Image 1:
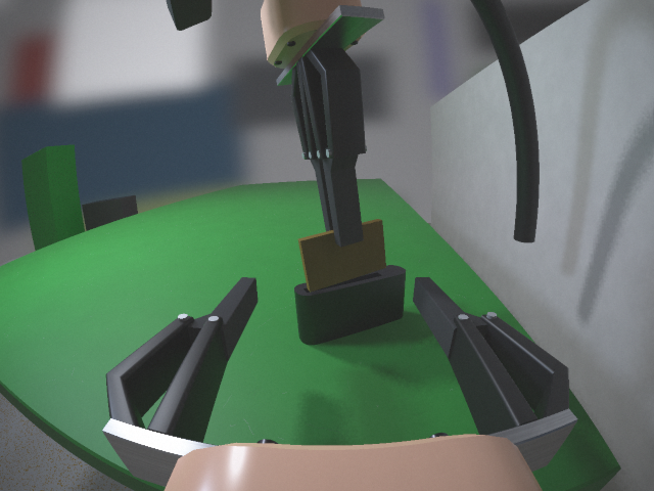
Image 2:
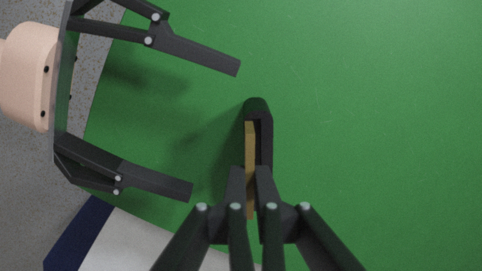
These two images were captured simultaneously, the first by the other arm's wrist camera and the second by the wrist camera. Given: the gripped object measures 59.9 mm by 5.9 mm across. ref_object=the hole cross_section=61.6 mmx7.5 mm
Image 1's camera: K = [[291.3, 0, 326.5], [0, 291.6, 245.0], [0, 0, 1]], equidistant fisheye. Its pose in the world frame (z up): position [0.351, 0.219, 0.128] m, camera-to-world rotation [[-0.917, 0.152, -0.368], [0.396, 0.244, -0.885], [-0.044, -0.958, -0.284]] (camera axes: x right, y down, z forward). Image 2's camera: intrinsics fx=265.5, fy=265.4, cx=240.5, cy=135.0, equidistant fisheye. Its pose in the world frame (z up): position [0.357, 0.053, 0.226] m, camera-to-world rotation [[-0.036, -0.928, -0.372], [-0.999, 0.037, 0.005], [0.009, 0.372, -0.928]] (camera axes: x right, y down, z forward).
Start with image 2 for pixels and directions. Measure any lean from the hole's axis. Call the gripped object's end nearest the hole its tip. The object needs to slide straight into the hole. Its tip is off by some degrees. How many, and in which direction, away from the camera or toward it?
6 degrees, away from the camera.
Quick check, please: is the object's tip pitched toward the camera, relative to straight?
No
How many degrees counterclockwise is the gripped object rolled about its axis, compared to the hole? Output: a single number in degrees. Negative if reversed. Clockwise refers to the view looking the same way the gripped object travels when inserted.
-2
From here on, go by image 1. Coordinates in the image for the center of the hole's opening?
(344, 282)
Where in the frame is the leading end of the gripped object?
(348, 278)
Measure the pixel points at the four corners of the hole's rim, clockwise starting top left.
(303, 288), (377, 272), (382, 275), (306, 292)
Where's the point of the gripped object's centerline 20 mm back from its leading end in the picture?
(345, 252)
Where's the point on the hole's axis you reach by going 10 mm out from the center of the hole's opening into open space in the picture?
(344, 269)
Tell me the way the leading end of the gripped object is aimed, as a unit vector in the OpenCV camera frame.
[0.14, 0.93, 0.33]
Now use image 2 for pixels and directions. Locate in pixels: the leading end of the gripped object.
(248, 159)
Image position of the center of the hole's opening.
(256, 156)
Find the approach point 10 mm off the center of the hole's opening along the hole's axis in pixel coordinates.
(257, 162)
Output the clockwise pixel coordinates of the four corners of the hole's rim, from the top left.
(250, 118), (261, 118), (261, 189), (252, 189)
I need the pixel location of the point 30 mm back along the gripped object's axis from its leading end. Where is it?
(249, 176)
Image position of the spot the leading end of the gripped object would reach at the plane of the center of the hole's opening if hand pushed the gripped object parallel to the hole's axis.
(248, 156)
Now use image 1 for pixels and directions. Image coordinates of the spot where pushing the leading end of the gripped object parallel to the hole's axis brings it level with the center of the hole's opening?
(348, 285)
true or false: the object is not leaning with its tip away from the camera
false
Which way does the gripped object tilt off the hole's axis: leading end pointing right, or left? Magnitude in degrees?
right, 6°
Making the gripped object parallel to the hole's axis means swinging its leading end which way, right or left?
left
